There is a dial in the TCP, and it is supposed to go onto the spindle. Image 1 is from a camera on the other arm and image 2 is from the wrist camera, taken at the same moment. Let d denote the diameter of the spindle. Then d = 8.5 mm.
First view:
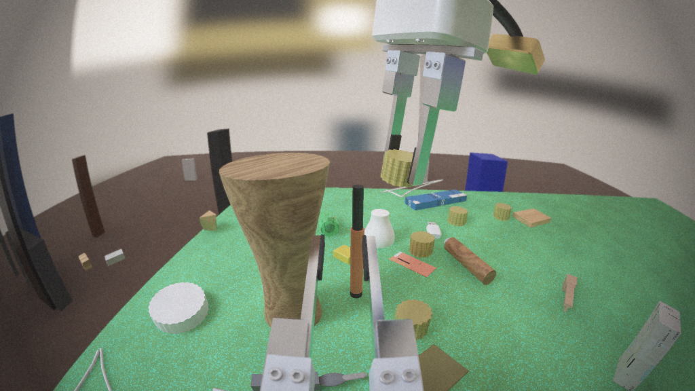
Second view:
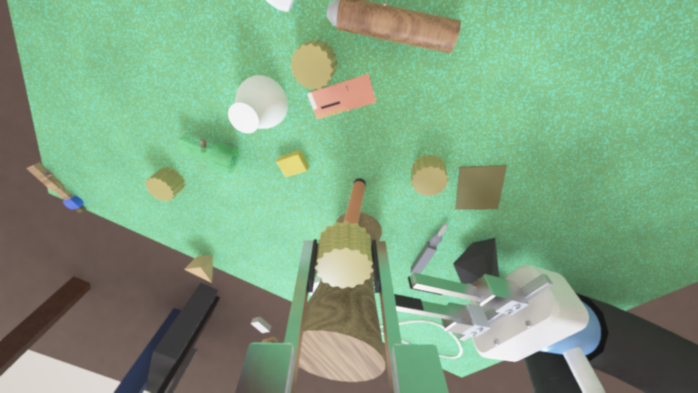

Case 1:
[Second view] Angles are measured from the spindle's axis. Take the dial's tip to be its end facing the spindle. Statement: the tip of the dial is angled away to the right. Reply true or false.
false

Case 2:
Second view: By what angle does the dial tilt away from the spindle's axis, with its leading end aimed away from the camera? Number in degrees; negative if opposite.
+5

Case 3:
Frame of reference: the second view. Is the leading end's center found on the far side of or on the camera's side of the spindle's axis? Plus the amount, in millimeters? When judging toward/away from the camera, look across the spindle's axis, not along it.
33.7 mm to the camera's side

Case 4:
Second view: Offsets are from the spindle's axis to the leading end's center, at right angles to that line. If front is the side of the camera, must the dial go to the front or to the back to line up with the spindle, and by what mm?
To the back, 33.7 mm.
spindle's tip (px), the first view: (358, 186)
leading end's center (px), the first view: (398, 179)
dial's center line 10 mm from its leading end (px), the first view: (401, 167)
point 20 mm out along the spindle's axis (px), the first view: (358, 160)
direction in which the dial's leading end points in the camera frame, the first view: [-0.12, 0.88, 0.46]
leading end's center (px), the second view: (344, 241)
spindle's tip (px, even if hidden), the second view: (338, 275)
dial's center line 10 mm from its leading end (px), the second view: (344, 254)
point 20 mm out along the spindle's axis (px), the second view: (332, 303)
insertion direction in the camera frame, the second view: [0.16, -0.59, 0.79]
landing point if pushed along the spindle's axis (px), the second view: (345, 238)
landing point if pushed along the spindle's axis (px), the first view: (398, 182)

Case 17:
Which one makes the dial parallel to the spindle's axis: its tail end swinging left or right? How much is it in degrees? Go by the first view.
8° left

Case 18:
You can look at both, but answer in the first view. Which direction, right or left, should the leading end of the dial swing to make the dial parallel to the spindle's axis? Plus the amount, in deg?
8° right

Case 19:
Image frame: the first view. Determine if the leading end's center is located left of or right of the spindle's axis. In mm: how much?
30.7 mm right
